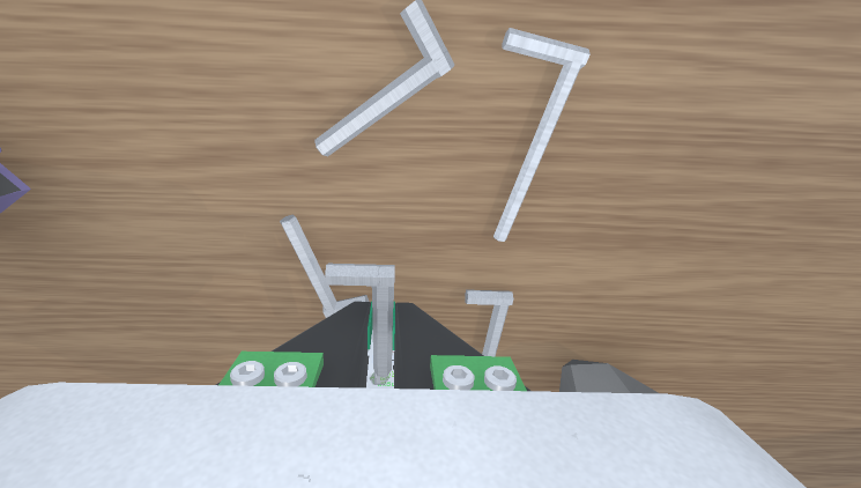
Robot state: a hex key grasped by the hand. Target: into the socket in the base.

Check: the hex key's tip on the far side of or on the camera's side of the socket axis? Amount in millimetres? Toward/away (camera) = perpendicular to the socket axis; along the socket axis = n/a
Far side, 0.3 mm
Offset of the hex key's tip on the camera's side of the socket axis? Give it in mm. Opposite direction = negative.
-0.3
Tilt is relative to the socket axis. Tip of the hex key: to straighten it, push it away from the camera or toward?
Toward
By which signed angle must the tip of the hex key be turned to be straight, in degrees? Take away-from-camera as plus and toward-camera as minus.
-5°
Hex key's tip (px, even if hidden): (382, 370)
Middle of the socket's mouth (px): (379, 376)
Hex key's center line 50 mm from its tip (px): (383, 266)
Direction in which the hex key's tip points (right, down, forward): [-0.03, 0.79, 0.62]
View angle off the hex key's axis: 35 degrees
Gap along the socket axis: 2.8 mm
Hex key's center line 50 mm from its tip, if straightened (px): (373, 258)
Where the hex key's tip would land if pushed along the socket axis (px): (383, 375)
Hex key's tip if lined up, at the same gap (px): (378, 371)
